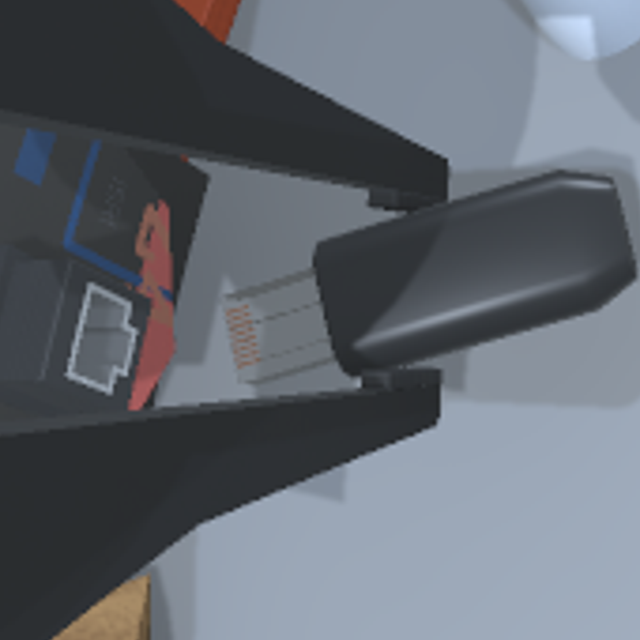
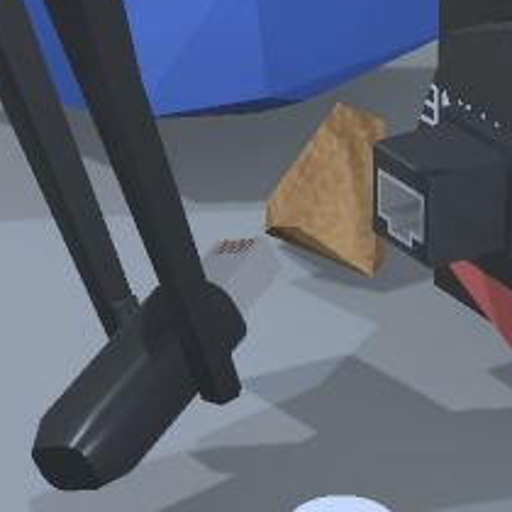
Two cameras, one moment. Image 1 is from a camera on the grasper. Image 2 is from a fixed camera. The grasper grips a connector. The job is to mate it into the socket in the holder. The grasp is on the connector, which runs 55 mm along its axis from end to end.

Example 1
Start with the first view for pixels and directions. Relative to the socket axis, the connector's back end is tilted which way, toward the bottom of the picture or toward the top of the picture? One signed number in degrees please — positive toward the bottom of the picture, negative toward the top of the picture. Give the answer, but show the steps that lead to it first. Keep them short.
Leading end at (238, 342)
50 mm back along its center line: (587, 238)
If it were straight, that would be at (536, 343)
The difference has a component of 111.8 px toward the top of the picture
At about 8.44 px/mm, that's 111.8 / 8.44 = 13.2 mm
Its back end leans asin(13.2 / 50) = 15° that way, so its leading end points toward the bottom of the picture
=> -15
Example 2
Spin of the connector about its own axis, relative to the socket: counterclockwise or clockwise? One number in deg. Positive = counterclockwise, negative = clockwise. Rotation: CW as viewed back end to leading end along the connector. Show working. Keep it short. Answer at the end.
Across its leading end, its midline runs from (228, 299) to (247, 385)
Matched to the socket, that would run from (234, 302) to (241, 382)
So it's rolled about 19° counterclockwise
=> +19
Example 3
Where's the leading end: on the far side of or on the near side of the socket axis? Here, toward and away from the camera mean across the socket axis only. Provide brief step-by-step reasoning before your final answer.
The first view: leading end at (238, 342), socket at (99, 338)
The second view: leading end at (250, 253), socket at (400, 205)
Let g be the gap along the axis, d the offset away from the first view's camera, and s the offset downward in the first view
s ≈ 0.3 mm
In the first view it looks 19.1 mm out along the axis: 0.59 g + 0.81 d = 19.1
In the second view it looks 26.8 mm out along the axis: 0.86 g + 0.11 d + 0.5 s = 26.8
Solving: g = 30.8 mm, d = 1.1 mm
=> far side
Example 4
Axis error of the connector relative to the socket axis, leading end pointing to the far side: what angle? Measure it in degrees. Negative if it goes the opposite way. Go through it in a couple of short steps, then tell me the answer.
If it were straight, the connector would be seen about 42° from end-on
It's seen about 68° from end-on
Its back end leans 68 - 42 = 26° to the far side, so its leading end points to the near side
=> -26
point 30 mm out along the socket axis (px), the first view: (228, 339)
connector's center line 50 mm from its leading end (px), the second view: (83, 448)
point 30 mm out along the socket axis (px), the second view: (255, 246)
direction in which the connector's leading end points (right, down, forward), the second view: [0.51, -0.54, 0.67]
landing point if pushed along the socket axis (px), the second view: (400, 211)
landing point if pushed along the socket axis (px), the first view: (104, 341)
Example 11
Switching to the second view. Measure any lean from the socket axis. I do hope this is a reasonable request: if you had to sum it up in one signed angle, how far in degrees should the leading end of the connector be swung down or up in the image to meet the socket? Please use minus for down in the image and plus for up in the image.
-27°
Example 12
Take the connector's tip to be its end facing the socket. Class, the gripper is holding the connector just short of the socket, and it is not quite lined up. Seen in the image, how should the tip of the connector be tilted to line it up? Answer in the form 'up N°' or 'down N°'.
down 27°
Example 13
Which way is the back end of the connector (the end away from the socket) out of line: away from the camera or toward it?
Toward it
